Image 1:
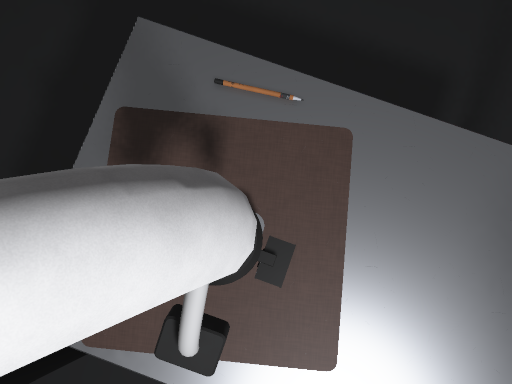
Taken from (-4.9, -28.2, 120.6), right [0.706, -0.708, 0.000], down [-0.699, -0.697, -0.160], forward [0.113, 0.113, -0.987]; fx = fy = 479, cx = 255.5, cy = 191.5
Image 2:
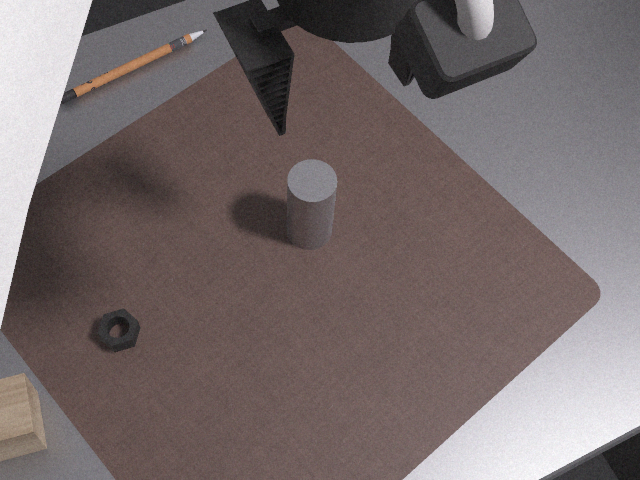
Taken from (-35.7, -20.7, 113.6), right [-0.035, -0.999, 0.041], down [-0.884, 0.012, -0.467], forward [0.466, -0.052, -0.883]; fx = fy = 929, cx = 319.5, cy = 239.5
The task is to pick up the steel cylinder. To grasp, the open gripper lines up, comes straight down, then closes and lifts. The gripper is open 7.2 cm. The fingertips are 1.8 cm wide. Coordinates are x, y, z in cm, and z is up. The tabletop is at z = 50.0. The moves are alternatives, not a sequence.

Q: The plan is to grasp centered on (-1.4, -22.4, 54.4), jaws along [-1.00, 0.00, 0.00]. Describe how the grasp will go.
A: It's held firmly, and lifts cleanly.

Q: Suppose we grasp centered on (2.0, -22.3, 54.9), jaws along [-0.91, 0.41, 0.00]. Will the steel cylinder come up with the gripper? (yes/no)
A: no
